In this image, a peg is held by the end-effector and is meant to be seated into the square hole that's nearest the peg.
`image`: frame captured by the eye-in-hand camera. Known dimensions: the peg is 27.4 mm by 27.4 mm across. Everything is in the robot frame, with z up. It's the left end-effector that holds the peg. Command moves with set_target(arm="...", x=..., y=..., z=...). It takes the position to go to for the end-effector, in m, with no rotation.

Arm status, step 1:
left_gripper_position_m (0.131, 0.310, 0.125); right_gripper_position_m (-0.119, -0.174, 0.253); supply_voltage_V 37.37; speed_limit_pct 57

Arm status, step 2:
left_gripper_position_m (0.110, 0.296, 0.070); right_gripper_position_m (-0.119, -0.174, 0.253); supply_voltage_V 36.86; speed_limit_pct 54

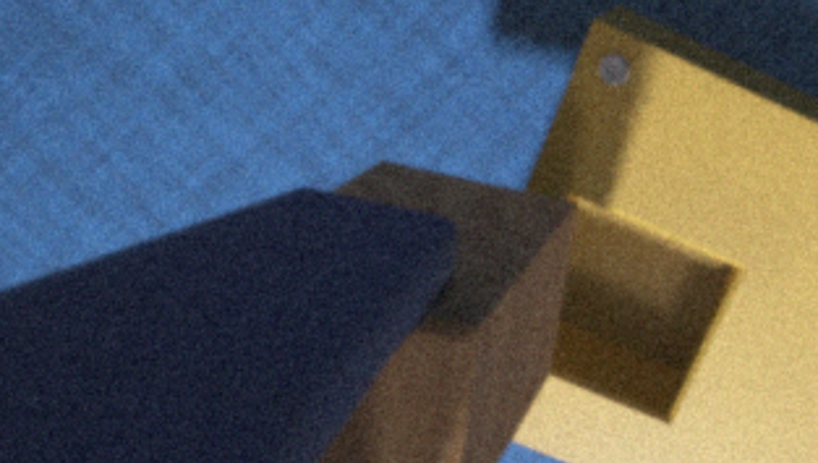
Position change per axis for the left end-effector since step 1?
(-0.021, -0.014, -0.055)
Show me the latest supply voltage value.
36.86 V
